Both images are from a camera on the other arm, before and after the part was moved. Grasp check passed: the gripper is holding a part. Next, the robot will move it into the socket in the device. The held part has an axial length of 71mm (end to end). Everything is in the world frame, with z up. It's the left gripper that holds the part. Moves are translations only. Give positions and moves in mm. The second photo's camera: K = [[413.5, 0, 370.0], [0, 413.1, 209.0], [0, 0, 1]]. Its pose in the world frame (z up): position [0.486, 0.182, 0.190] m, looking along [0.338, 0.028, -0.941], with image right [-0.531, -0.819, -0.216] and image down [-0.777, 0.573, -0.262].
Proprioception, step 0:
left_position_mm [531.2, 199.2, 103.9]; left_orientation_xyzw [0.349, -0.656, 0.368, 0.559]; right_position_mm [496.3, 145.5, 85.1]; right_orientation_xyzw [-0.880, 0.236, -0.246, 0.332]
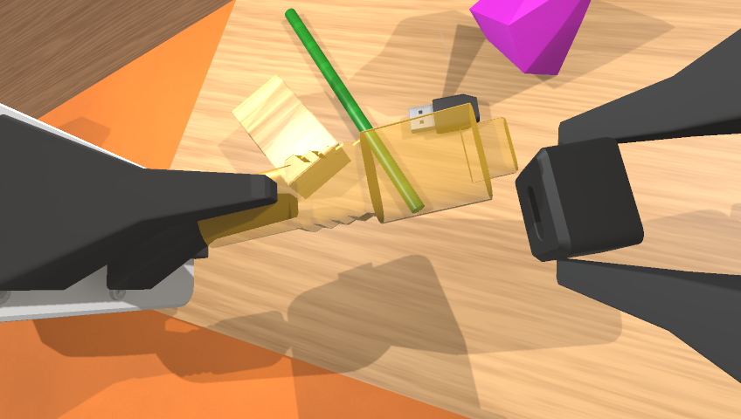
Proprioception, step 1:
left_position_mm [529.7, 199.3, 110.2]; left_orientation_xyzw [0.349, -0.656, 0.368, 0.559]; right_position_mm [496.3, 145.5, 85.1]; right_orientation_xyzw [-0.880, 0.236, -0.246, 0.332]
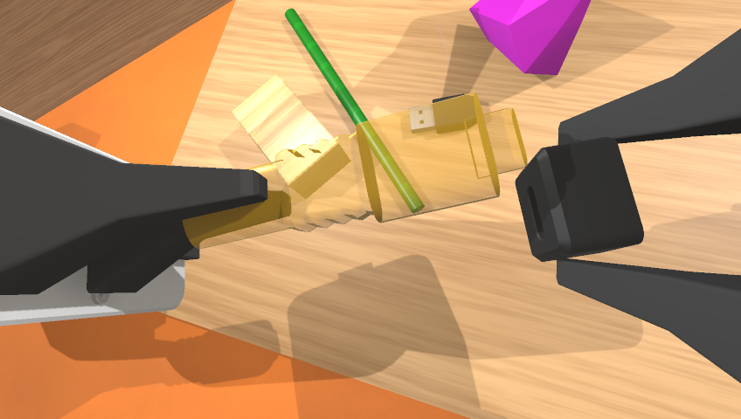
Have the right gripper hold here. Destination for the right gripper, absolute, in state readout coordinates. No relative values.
[496.3, 145.5, 85.1]
